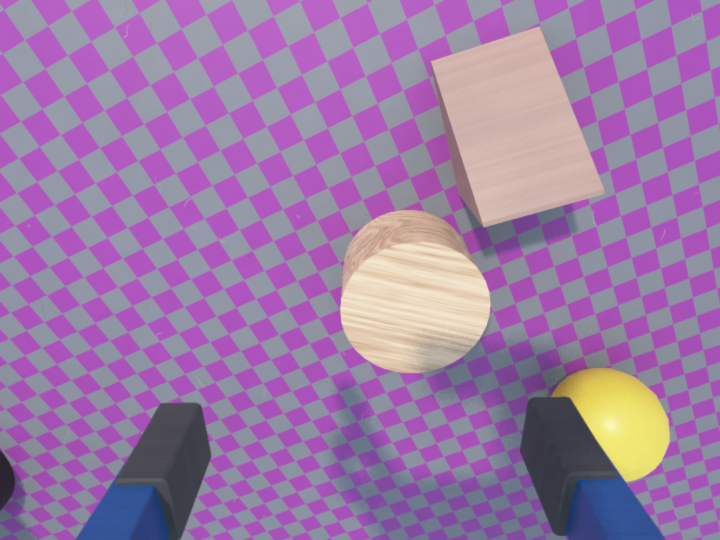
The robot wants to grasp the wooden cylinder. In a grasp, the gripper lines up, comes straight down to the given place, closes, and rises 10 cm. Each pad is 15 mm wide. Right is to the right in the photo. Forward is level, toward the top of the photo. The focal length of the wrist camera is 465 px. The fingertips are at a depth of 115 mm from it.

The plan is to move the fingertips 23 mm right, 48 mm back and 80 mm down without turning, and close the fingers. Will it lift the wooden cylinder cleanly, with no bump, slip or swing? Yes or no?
No

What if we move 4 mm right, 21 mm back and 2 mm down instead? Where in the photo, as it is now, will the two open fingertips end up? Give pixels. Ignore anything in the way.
[236, 482] and [525, 478]

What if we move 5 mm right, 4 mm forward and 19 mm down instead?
[242, 369] and [519, 365]

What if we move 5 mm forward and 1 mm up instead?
[203, 417] and [527, 412]

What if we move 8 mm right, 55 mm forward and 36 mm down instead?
[247, 177] and [538, 172]

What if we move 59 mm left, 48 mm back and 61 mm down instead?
[123, 413] and [313, 410]

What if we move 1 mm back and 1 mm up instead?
[206, 437] and [524, 432]

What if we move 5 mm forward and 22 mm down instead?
[227, 359] and [500, 355]

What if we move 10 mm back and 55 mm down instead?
[255, 343] and [470, 339]
